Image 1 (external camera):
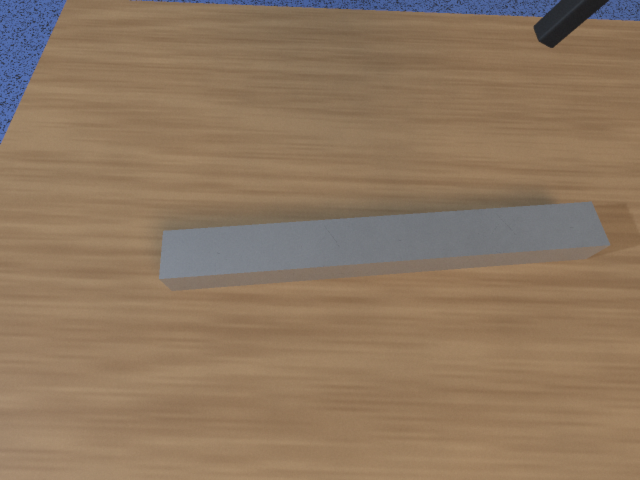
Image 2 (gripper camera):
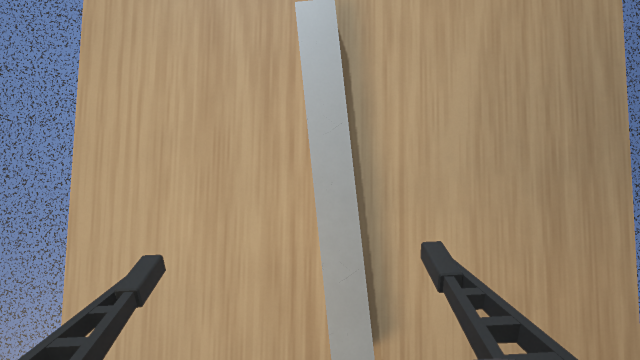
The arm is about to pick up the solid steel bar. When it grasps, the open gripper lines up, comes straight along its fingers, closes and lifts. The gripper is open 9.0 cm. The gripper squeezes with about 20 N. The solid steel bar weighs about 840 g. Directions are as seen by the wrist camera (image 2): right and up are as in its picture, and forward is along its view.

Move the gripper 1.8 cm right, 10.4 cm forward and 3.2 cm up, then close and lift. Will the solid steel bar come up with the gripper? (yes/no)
yes
